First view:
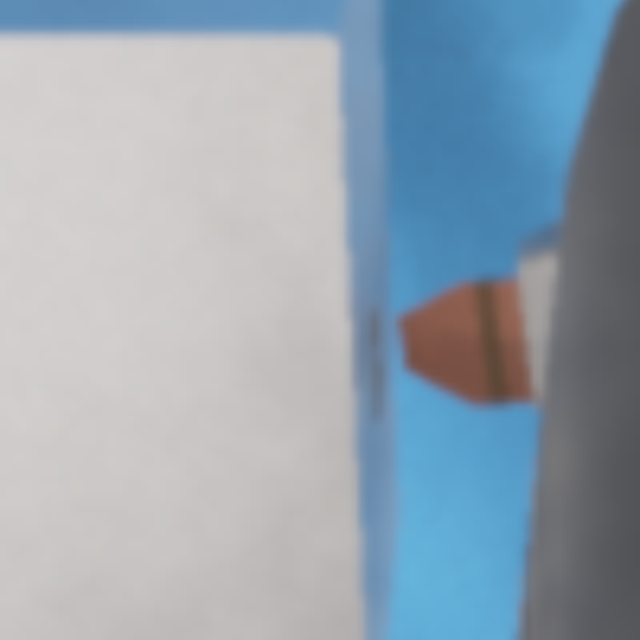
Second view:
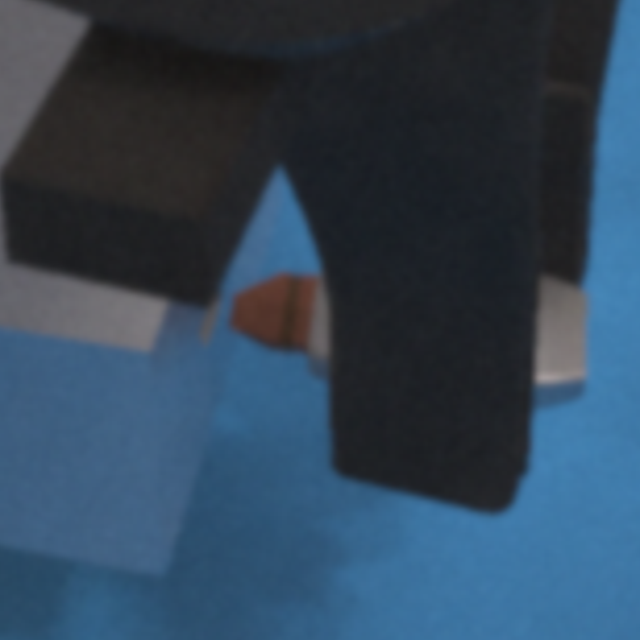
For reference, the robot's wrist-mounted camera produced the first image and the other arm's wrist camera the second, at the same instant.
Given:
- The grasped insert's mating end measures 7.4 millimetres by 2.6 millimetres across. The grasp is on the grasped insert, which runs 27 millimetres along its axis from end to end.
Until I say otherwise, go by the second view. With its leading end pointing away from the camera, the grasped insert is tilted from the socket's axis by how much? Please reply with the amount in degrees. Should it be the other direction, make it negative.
-4
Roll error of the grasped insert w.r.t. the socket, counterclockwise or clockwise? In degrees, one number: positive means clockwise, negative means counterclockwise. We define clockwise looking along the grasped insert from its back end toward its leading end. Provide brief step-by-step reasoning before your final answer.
Across its leading end, its midline runs from [229, 328] to [234, 300]
Matched to the socket, that would run from [229, 328] to [234, 300]
So it's rolled about 0°
=> 0
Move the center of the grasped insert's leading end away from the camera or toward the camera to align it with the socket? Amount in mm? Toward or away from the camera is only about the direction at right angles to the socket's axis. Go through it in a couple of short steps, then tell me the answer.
The second view: leading end at [231, 314], socket at [213, 309]
The first view: leading end at [401, 338], socket at [376, 367]
Let g be the gap along the axis, d the offset away from the second view's camera, and s the offset downward in the second view
s ≈ 0.1 mm
In the second view it looks 1.5 mm out along the axis: 0.98 g + 0.18 d = 1.5
In the first view it looks -1.4 mm across the axis (down is positive): -0.97 d + 0.25 s = -1.4
Solving: g = 1.3 mm, d = 1.5 mm
=> toward, 1.5 mm
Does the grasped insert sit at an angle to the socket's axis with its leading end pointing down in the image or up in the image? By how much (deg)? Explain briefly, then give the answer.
Leading end at [231, 314]
20 mm back along its center line: [490, 336]
If it were straight, that would be at [487, 355]
The difference has a component of 19.3 px up in the image
At about 13.24 px/mm, that's 19.3 / 13.24 = 1.5 mm
Its back end leans asin(1.5 / 20) = 4° that way, so its leading end points down in the image
=> down, 4 degrees
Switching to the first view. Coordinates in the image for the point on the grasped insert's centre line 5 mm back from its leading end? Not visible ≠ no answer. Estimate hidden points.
[499, 330]
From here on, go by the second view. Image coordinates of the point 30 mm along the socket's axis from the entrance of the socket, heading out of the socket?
[604, 372]
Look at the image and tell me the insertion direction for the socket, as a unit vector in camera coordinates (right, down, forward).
[-0.96, -0.11, 0.25]
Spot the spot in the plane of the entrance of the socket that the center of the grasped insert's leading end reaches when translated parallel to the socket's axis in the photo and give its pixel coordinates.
[216, 311]
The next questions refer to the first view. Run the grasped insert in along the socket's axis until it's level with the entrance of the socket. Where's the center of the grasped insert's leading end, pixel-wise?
[377, 338]
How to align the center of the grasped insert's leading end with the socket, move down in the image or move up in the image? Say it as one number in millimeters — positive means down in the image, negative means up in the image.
+1.4
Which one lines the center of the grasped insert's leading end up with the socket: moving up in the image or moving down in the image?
down
